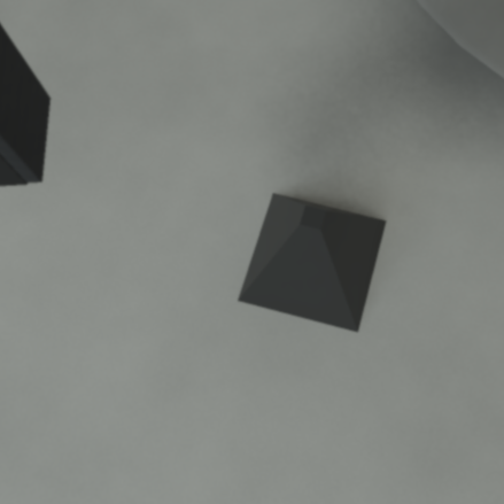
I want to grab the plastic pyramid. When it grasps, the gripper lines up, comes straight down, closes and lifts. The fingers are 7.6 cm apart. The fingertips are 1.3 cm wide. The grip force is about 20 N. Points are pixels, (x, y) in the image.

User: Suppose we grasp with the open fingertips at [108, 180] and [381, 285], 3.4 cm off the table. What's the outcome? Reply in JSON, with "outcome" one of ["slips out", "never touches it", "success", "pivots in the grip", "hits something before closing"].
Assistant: {"outcome": "never touches it"}
